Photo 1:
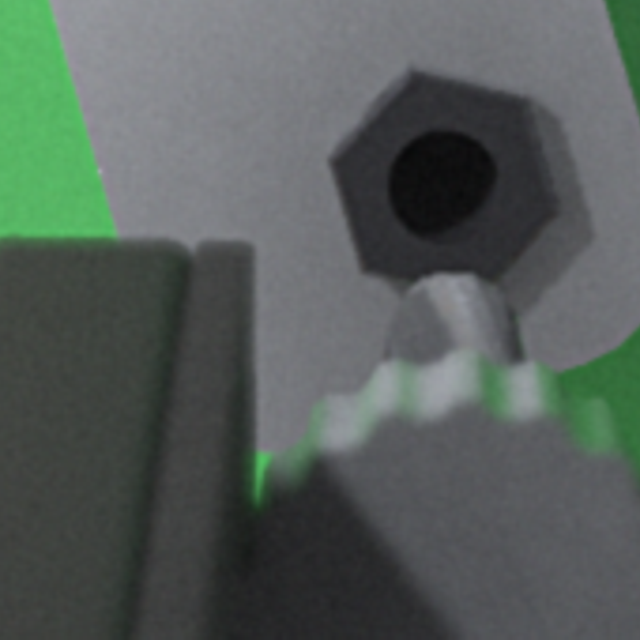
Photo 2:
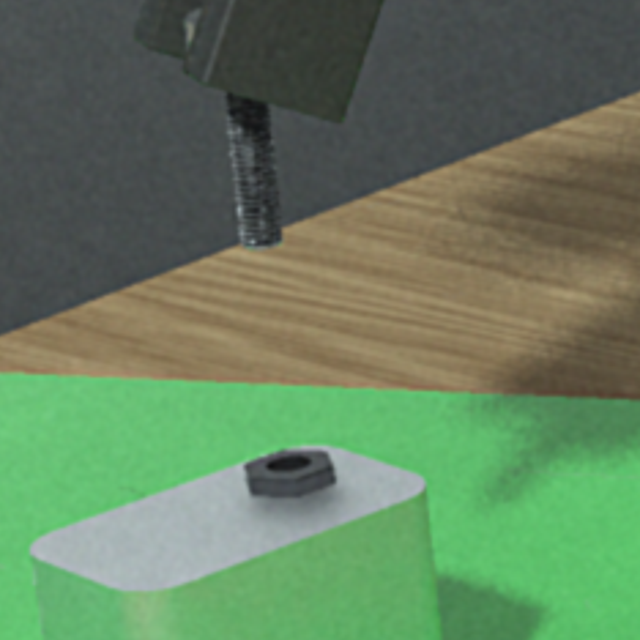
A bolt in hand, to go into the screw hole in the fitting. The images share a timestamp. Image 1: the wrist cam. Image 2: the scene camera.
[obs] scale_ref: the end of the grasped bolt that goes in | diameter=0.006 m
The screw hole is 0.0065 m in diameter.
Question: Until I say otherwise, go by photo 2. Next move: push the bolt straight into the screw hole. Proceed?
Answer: Yes. It's lined up and straight, so guide it straight in.

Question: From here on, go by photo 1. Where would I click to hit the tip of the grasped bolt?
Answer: [453, 340]

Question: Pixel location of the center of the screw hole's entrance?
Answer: [443, 186]

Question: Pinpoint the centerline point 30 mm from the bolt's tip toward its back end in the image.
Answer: [464, 614]

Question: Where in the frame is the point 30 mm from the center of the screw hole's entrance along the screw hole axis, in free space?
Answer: [448, 327]

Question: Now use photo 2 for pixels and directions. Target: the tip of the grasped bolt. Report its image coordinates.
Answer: [262, 244]

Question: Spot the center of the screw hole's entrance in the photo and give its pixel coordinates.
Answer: [288, 463]

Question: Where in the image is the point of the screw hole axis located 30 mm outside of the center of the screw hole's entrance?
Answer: [264, 258]

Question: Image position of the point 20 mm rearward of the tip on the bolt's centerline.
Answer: [247, 102]

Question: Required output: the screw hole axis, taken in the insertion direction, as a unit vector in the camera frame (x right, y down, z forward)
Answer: [0.10, 0.94, 0.32]

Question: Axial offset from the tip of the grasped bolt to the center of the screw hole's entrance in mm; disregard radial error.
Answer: 32 mm

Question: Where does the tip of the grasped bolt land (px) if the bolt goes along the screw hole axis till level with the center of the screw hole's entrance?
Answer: [288, 463]

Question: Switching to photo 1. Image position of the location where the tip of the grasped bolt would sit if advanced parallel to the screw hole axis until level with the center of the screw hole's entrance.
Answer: [447, 187]
